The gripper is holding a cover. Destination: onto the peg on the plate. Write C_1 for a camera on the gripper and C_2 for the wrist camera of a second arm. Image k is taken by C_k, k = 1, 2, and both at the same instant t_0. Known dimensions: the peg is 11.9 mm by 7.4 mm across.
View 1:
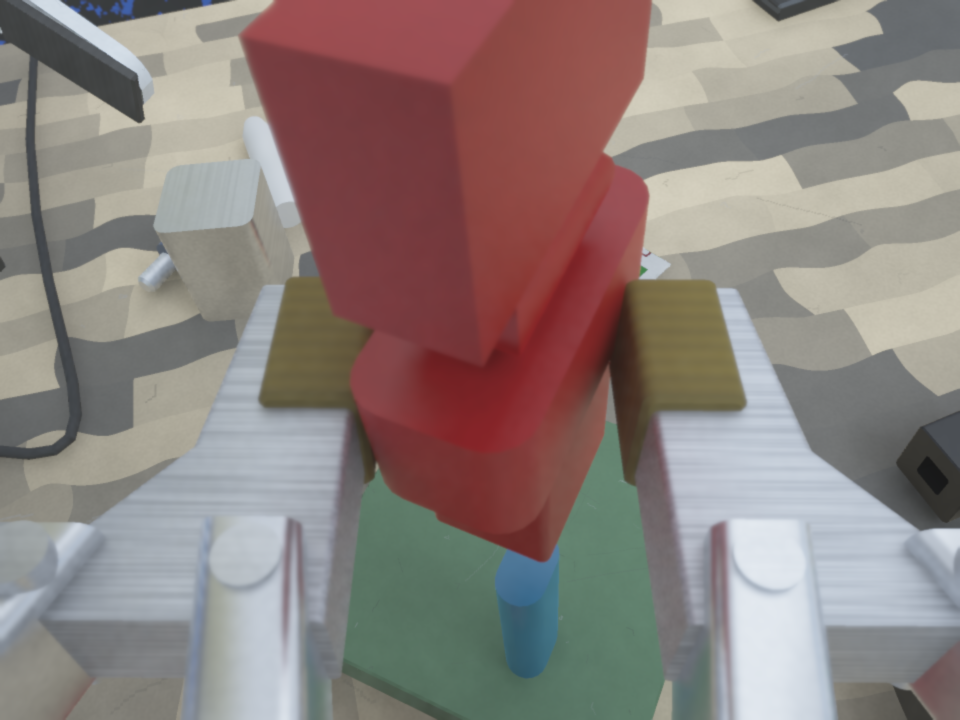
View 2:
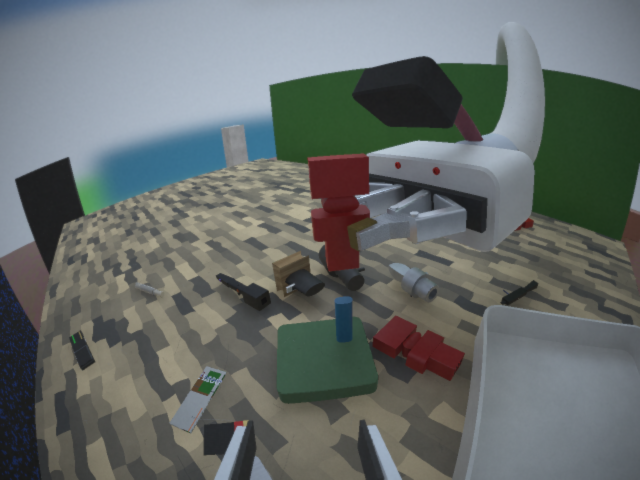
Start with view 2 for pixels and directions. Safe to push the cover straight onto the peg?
Yes. It's lined up and straight, so push it straight on.
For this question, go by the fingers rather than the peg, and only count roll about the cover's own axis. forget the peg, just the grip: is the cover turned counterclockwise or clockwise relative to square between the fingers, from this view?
clockwise
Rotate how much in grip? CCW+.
+25°
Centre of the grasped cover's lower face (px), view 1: (521, 473)
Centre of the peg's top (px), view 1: (527, 566)
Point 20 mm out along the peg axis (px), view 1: (523, 504)
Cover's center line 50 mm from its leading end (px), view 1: (500, 115)
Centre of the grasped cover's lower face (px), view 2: (342, 264)
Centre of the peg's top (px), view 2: (343, 300)
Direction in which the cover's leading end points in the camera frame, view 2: [0.07, 0.88, 0.46]
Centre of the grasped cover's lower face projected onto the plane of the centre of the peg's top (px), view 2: (343, 300)
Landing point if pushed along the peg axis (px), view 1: (527, 566)
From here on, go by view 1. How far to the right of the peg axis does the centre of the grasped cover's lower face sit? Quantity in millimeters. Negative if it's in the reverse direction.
0.0
